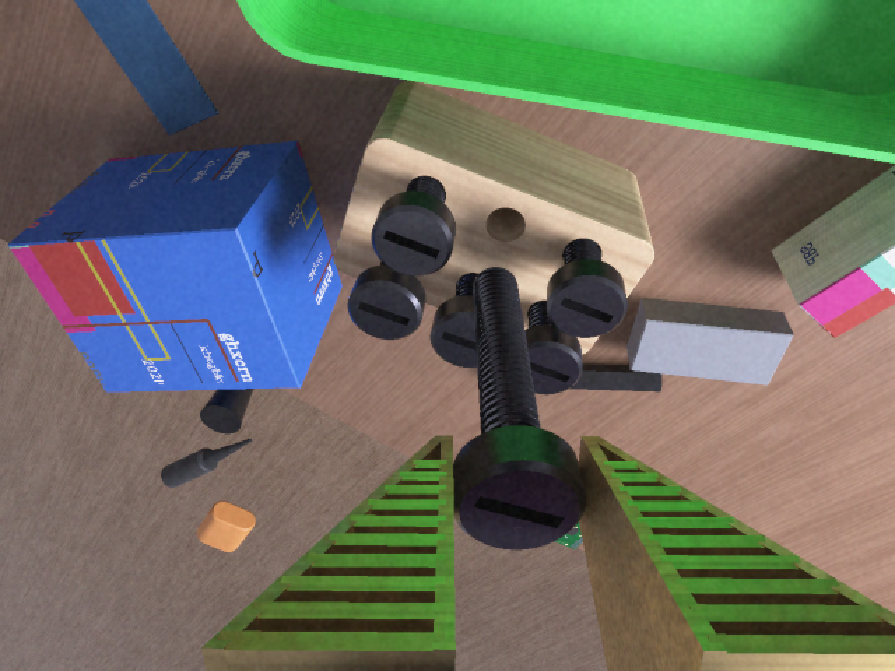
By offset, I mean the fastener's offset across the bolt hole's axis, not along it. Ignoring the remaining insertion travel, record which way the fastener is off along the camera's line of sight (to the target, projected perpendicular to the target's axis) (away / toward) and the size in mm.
Toward, 4 mm
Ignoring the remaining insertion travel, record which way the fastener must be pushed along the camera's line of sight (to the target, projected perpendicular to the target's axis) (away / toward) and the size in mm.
Away, 4 mm
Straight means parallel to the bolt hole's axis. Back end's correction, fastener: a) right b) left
b
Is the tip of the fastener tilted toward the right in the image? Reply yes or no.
no
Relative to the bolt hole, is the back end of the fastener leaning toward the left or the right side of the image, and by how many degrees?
Toward the right side, 6 degrees
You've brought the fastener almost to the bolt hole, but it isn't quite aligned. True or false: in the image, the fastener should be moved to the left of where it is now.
False
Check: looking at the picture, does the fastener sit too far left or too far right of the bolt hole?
Too far left
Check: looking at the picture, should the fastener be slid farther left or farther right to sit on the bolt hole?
Farther right
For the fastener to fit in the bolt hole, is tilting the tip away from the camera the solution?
No
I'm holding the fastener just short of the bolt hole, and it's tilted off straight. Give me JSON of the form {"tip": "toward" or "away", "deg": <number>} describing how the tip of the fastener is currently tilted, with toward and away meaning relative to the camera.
{"tip": "away", "deg": 5}
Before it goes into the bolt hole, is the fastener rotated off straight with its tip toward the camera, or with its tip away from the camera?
It's rotated with its tip away from the camera.
